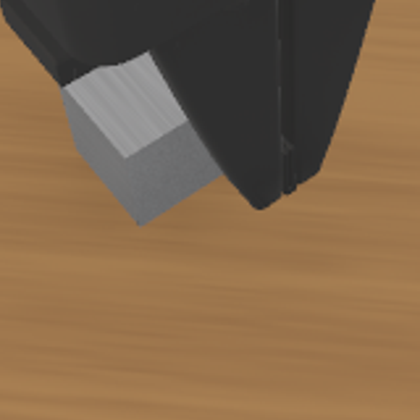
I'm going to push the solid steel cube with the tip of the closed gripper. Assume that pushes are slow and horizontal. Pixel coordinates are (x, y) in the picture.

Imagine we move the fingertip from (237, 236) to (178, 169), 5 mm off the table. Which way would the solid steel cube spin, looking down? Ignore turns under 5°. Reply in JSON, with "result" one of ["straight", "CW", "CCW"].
{"result": "straight"}
